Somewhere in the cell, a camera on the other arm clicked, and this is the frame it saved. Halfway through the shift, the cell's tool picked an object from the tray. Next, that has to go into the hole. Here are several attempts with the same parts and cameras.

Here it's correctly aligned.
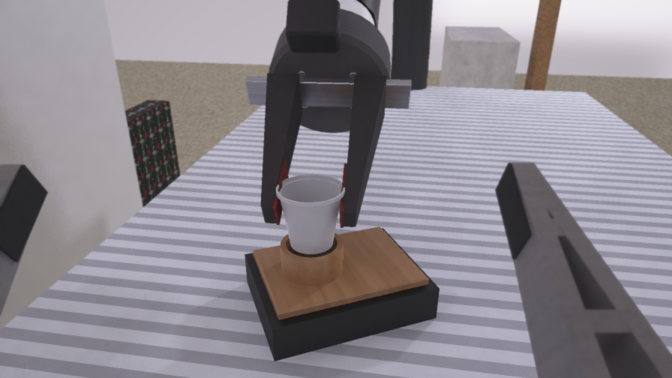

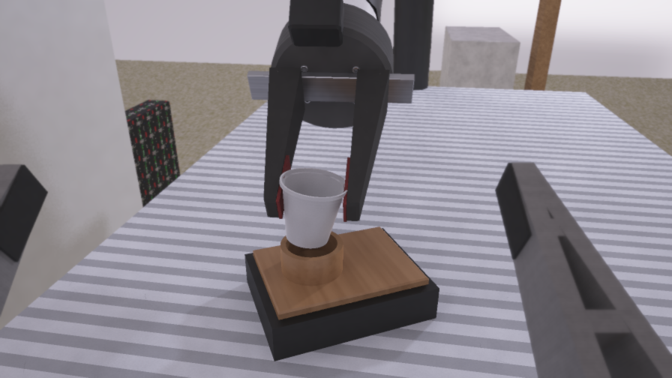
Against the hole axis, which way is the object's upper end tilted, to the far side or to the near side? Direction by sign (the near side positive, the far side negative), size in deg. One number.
1.0
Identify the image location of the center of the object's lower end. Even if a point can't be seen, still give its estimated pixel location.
[307, 236]
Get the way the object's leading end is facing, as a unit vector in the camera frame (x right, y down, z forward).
[-0.14, 0.89, 0.42]

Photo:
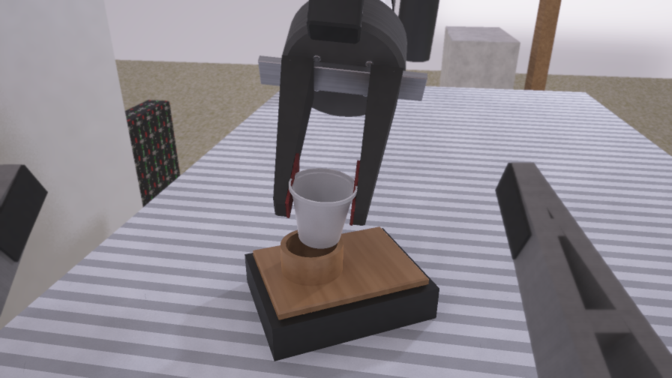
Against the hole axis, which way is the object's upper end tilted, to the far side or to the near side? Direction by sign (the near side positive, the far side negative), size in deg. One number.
6.3
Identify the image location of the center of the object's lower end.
[319, 235]
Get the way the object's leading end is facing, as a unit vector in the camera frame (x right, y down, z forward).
[-0.08, 0.85, 0.51]

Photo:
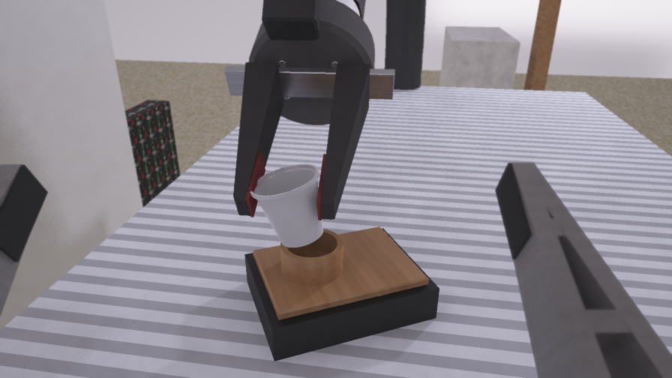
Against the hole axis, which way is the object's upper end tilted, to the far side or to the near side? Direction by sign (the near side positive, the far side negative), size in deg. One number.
-1.7
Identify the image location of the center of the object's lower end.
[302, 235]
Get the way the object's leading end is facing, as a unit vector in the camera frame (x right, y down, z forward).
[0.25, 0.88, 0.40]

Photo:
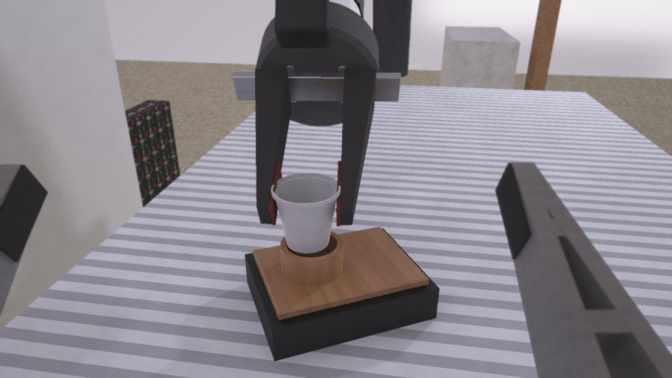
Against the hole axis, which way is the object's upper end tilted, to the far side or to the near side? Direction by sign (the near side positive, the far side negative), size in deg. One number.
2.3
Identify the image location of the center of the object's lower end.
[307, 241]
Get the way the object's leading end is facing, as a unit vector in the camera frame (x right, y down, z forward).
[0.00, 0.89, 0.46]
